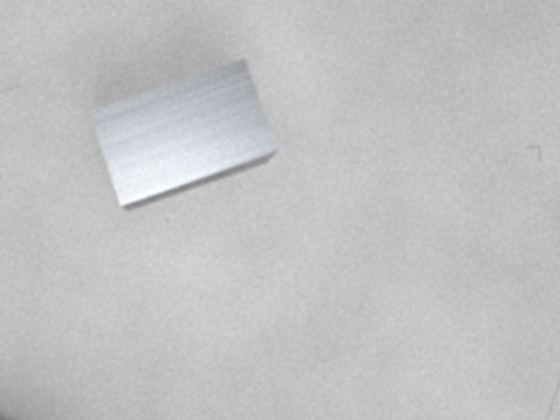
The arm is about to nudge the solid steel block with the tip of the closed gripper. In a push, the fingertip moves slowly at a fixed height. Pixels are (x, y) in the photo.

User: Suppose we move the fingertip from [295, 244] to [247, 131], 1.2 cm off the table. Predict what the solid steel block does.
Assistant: It slides, and turns counterclockwise by about 25° (seen from above).

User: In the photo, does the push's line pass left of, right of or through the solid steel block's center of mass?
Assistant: Right of it

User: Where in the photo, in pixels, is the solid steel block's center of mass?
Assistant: [183, 138]
